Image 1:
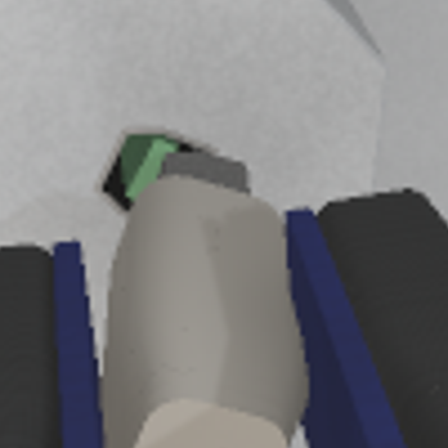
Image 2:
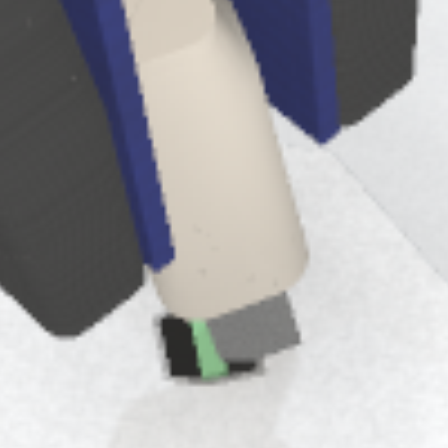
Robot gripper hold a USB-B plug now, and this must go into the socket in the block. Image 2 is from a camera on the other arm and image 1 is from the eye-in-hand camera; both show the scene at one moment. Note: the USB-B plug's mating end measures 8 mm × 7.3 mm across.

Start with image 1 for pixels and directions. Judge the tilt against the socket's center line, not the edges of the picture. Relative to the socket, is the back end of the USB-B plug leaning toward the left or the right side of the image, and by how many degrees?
Toward the left side, 4 degrees
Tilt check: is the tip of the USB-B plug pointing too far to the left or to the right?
right
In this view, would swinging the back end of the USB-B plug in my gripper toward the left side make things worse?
Yes
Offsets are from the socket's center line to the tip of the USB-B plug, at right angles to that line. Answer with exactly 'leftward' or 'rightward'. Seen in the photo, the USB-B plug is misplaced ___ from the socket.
rightward
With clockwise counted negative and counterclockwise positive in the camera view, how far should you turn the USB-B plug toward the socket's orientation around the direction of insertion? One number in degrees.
-7°
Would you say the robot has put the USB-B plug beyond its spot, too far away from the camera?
Yes
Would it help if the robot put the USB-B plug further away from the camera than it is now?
No
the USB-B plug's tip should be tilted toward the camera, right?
yes
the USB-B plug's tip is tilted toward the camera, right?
no
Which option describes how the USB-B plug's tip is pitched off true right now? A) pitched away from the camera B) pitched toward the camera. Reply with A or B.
A
